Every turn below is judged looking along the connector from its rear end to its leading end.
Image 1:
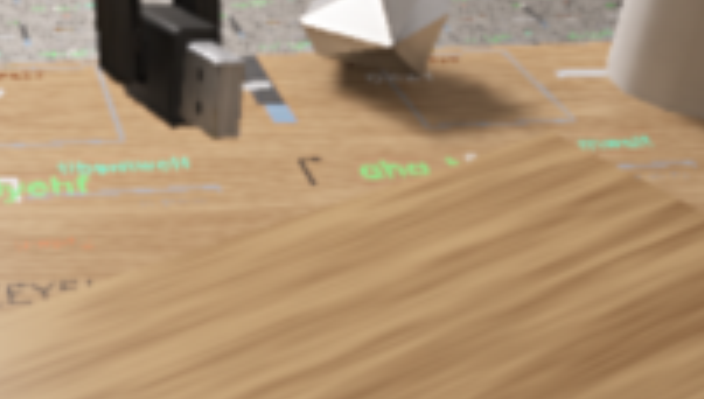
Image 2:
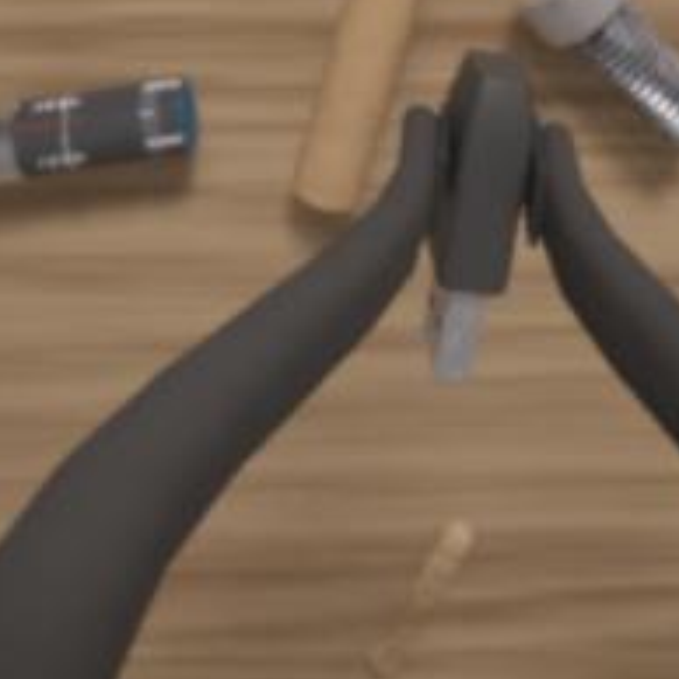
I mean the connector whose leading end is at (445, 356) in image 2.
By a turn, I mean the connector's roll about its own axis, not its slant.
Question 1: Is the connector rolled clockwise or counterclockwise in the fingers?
Counterclockwise
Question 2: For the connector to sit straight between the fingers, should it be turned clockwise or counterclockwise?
Clockwise
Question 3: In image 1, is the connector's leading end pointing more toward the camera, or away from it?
Toward
